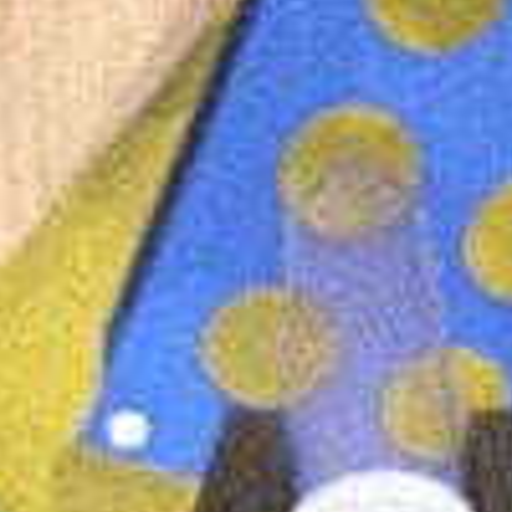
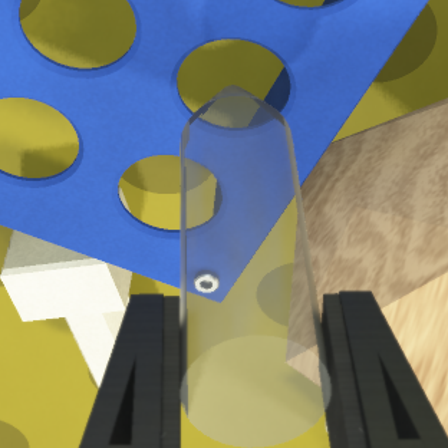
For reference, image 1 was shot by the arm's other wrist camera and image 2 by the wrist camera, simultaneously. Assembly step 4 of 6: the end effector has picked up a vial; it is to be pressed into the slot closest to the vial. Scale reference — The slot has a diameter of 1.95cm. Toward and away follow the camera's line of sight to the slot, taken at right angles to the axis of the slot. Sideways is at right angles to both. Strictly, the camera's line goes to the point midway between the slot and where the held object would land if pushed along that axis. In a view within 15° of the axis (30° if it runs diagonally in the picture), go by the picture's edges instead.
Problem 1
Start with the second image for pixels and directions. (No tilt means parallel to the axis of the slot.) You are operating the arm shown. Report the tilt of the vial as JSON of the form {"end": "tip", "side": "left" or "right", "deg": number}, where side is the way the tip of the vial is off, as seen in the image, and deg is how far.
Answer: {"end": "tip", "side": "left", "deg": 5}
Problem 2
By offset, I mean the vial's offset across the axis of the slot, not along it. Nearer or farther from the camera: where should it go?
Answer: nearer
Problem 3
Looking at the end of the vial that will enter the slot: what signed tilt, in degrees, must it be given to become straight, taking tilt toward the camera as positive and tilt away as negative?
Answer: 9°
